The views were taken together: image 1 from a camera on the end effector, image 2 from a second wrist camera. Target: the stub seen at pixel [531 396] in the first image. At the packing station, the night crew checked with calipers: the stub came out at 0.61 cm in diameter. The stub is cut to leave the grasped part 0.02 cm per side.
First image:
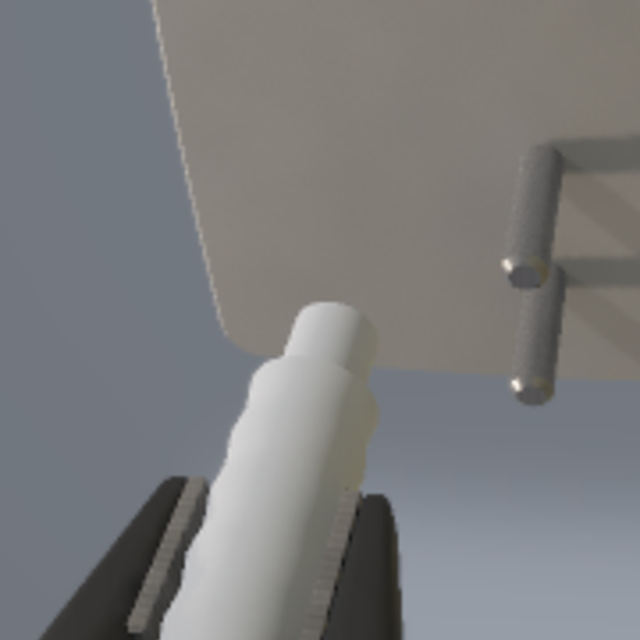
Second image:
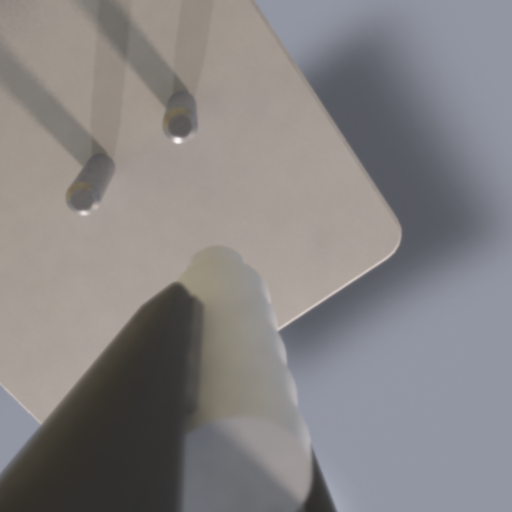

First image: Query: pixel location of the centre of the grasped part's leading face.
(337, 332)
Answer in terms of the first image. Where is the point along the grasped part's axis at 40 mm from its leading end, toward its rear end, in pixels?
(262, 570)
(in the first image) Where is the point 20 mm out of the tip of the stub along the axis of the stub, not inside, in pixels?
(516, 507)
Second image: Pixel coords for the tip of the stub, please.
(180, 126)
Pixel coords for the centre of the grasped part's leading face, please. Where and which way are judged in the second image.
(217, 273)
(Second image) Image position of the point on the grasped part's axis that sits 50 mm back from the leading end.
(234, 444)
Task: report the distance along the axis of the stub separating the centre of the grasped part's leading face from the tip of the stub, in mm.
1.0 mm
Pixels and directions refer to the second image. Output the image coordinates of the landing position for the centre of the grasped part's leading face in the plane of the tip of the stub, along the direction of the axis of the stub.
(216, 271)
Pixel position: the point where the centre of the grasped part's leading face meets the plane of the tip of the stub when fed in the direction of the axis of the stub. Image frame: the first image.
(339, 327)
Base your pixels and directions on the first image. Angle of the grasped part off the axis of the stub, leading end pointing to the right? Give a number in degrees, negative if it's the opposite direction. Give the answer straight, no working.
0
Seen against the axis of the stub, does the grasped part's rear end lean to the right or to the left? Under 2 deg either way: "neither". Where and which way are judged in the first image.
neither
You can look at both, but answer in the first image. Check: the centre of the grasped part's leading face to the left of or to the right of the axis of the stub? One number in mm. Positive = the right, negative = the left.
-27.3
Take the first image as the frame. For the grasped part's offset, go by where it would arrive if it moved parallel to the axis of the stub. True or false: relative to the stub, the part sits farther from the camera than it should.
False
